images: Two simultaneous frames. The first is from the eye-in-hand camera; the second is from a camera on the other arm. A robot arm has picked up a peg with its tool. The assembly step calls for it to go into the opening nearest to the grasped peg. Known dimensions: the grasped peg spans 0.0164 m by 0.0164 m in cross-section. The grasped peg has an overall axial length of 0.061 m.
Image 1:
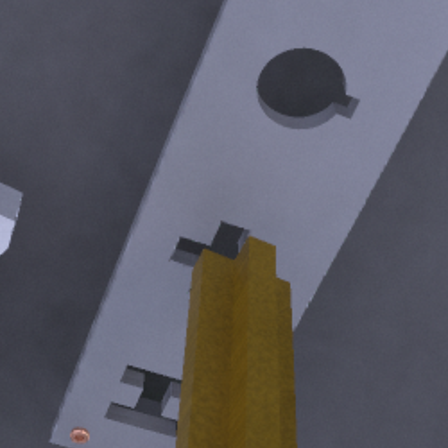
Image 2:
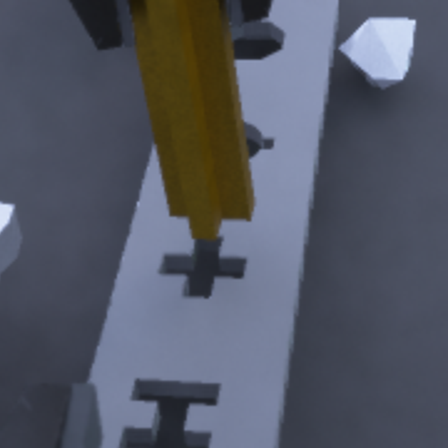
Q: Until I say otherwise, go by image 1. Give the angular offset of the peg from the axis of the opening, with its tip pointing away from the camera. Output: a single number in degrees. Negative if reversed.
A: 0.9

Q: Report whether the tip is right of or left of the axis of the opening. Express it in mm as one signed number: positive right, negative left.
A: 4

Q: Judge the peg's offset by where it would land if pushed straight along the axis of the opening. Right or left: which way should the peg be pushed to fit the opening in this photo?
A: It should be pushed to the left.

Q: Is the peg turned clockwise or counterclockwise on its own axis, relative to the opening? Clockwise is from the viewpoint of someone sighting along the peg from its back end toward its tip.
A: clockwise

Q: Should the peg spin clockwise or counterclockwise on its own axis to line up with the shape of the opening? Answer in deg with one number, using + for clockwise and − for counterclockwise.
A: -3.0

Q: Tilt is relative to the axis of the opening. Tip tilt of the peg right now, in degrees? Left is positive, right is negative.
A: -2.2°

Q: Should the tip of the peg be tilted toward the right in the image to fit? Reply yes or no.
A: no

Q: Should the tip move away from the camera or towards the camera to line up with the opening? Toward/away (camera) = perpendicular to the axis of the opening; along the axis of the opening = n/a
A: away

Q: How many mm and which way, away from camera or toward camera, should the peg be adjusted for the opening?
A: 4 mm away from the camera.
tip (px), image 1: (241, 273)
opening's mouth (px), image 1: (218, 263)
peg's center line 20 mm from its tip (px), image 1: (239, 346)
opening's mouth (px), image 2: (203, 265)
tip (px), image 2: (213, 213)
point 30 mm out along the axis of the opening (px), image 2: (188, 153)
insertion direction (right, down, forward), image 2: [0.05, 0.72, 0.69]
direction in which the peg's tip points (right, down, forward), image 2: [0.09, 0.73, 0.68]
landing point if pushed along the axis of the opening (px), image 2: (217, 246)
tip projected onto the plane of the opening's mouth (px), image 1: (240, 243)
